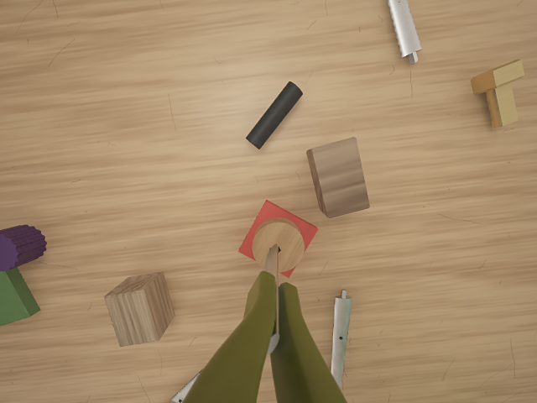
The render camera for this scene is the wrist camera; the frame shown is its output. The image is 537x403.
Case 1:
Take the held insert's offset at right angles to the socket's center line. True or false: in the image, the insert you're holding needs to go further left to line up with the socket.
False
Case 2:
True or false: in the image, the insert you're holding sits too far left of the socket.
True
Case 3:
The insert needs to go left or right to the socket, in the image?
Right
